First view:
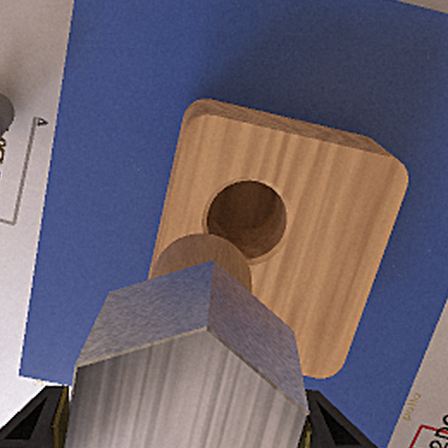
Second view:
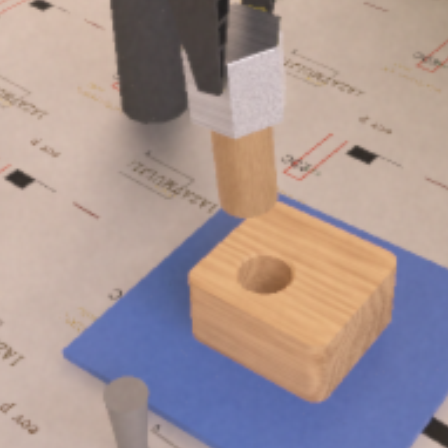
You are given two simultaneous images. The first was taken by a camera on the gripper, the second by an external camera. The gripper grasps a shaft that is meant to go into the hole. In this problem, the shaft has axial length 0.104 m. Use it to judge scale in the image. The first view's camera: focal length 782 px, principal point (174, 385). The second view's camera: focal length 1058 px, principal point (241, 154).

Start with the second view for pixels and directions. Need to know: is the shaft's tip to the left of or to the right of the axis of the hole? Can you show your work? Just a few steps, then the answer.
Tip at (248, 197), hole at (264, 272)
Gap along the axis ≈ 72.2 mm
Pushed straight in, it lands at (250, 294)
Its miss has a component of 14.6 px to the left
Scale that way ≈ 1.75 px/mm
Offset = 14.6 / 1.75 = 8.3 mm
So: Left
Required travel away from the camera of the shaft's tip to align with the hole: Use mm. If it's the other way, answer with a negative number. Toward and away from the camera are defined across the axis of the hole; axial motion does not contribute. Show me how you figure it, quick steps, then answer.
The second view: tip at (248, 197), hole at (264, 272)
The first view: tip at (201, 282), hole at (247, 222)
Let g be the gap along the axis, d the offset away from the second view's camera, and s the offset to the right in the second view
s ≈ -8.3 mm
In the second view it looks 38.9 mm out along the axis: 0.71 g + 0.7 d + 0.01 s = 38.9
In the first view it looks -18.6 mm across the axis (right is positive): 1.0 d + 0.1 s = -18.6
Solving: g = 72.4 mm, d = -17.8 mm
So: 17.8
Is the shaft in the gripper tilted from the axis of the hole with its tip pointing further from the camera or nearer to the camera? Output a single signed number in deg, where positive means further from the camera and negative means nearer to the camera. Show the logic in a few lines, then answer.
Tip at (248, 197)
50 mm back along its center line: (241, 123)
If it were straight, that would be at (246, 120)
The difference has a component of 2.9 px nearer to the camera
At about 1.21 px/mm, that's 2.9 / 1.21 = 2.4 mm
Its rear end leans asin(2.4 / 50) = 3° that way, so its tip points further from the camera
So: 3
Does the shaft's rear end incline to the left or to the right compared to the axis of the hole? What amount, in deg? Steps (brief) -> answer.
Tip at (248, 197)
50 mm back along its center line: (241, 123)
If it were straight, that would be at (246, 120)
The difference has a component of 5.8 px to the left
At about 2.03 px/mm, that's 5.8 / 2.03 = 2.9 mm
Its rear end leans asin(2.9 / 50) = 3° that way, so its tip points to the right
So: 3° left
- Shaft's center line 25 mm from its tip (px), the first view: (197, 309)
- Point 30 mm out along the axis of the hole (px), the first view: (253, 244)
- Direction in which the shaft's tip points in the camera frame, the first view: [0.07, -0.42, 0.90]
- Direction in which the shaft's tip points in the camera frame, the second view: [0.08, 0.75, 0.65]
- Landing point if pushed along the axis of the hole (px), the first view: (196, 220)
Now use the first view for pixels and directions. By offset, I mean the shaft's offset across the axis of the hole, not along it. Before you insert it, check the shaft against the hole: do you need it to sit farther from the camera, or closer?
Farther
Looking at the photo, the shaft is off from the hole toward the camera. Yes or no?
Yes
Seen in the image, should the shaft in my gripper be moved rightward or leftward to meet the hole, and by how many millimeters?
Rightward, 19.2 mm
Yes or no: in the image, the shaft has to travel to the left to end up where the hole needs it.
No
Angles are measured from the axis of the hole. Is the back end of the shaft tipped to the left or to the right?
left
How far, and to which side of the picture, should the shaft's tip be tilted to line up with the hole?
3° to the left
